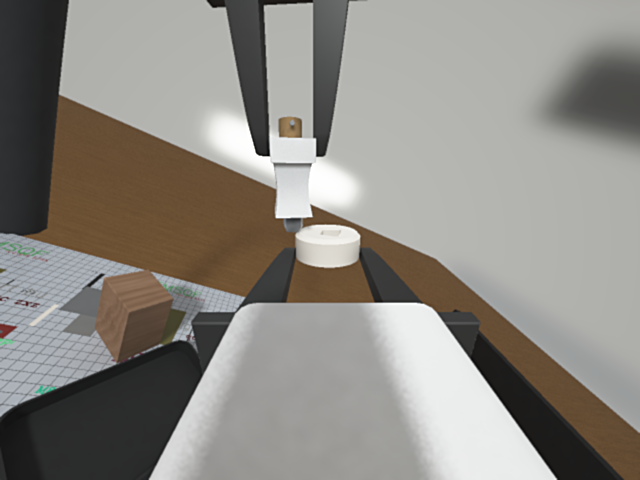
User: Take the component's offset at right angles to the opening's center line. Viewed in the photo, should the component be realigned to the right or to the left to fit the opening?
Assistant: Right

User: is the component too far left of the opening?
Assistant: yes

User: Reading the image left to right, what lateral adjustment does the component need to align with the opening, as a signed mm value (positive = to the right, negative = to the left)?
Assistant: +23.9 mm
